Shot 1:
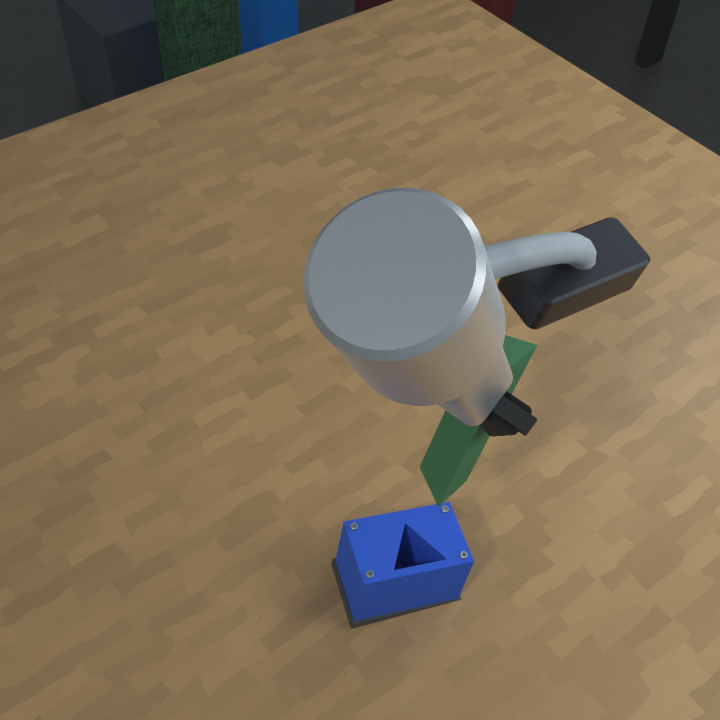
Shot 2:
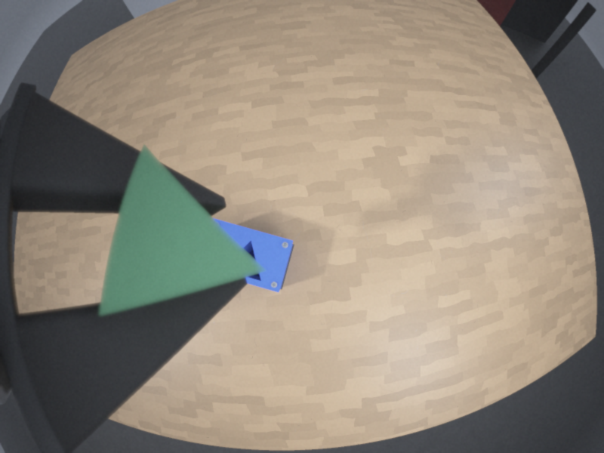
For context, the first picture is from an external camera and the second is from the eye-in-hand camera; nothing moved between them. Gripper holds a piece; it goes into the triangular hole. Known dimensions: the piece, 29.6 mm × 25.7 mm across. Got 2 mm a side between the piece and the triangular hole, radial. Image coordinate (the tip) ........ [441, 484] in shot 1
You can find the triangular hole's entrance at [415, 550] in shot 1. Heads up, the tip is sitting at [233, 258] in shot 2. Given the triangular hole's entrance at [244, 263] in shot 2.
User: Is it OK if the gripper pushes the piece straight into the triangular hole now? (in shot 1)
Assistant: No. Tilt the piece's rear end 5 degrees to the left and 5 degrees nearer to the camera, pivoting on its tip. Roll it 33 degrees clockwise, as seen from its rear end. Move the piece 2 mm to the left and 6 mm nearer to the camera. Then slide it straight in.
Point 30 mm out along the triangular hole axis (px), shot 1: [423, 525]
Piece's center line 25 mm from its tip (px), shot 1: [454, 458]
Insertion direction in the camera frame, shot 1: [-0.13, 0.67, 0.73]
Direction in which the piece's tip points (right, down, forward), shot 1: [-0.24, 0.69, 0.68]
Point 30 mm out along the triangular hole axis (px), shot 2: [237, 262]
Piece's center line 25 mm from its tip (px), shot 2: [228, 257]
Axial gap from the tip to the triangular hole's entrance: 68 mm
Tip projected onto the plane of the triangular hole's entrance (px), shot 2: [250, 261]
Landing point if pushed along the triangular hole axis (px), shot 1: [421, 544]
